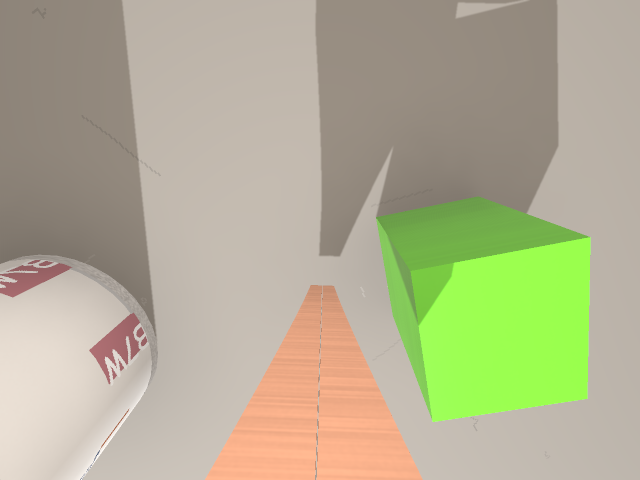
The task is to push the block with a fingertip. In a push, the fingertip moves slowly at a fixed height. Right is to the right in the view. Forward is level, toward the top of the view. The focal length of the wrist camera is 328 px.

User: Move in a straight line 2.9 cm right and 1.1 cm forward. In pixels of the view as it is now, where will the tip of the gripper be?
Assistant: [414, 267]

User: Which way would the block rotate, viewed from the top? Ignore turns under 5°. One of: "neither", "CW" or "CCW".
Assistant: CW
